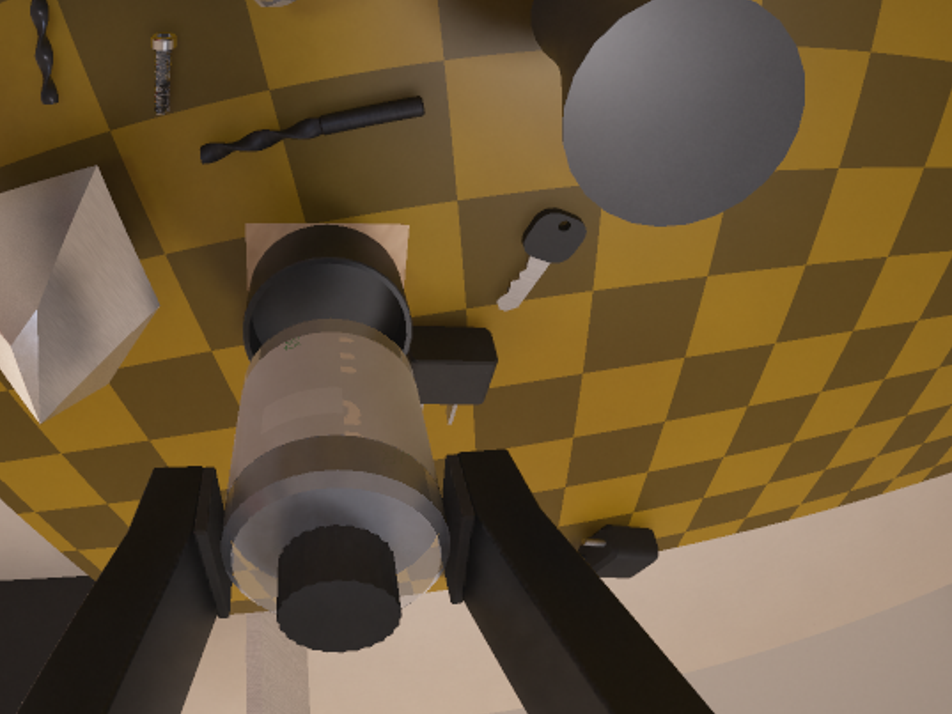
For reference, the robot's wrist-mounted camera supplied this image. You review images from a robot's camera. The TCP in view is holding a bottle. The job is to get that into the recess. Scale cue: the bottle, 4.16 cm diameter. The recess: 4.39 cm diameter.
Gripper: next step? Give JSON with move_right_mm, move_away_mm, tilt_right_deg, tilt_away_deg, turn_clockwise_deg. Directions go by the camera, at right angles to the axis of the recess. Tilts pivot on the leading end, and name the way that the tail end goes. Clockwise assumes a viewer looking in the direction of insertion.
{"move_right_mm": 0.3, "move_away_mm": 0.2, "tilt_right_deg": 1, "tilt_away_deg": 1, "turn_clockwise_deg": 0}
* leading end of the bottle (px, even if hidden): [329, 390]
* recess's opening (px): [327, 336]
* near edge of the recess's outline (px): [324, 263]
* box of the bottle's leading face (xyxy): [252, 322, 406, 449]
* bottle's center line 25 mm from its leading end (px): [331, 456]
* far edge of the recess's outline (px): [331, 400]
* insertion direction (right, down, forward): [-0.12, -0.58, 0.81]
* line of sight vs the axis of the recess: 30°
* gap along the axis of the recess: 26.5 mm
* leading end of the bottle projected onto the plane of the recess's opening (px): [326, 335]
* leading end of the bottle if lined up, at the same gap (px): [330, 390]
